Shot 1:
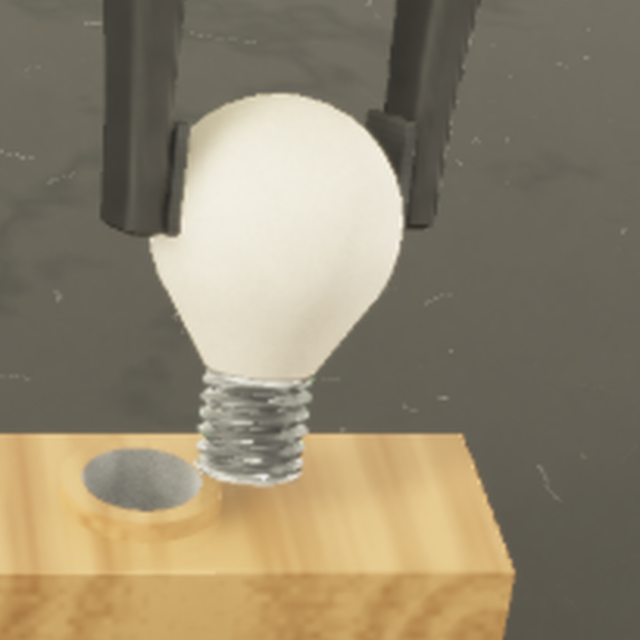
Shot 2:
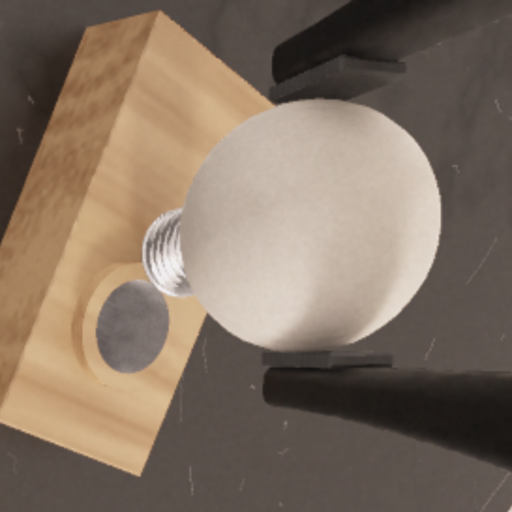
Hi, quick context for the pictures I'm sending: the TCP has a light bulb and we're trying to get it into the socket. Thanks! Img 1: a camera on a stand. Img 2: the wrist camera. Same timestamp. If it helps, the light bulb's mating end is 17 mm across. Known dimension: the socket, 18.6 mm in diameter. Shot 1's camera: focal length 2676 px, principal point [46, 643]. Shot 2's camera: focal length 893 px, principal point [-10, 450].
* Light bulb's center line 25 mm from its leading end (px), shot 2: [251, 239]
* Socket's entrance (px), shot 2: [133, 327]

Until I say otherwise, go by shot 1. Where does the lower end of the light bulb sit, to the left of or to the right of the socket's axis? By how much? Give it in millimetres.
Right, 16.3 mm

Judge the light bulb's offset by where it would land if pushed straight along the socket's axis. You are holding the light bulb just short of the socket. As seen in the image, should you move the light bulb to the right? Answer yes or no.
No
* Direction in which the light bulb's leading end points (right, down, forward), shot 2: [-0.31, -0.11, 0.95]
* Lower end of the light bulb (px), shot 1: [247, 472]
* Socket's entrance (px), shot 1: [141, 479]
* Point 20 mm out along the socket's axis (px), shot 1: [150, 366]
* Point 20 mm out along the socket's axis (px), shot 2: [204, 342]
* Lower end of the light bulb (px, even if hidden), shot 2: [177, 253]
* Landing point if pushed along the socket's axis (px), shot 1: [246, 484]

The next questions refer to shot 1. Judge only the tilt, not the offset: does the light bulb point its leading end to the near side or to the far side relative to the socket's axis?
Near side

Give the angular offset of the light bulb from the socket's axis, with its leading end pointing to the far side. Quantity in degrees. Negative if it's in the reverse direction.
-16
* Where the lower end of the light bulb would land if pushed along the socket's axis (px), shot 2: [169, 253]
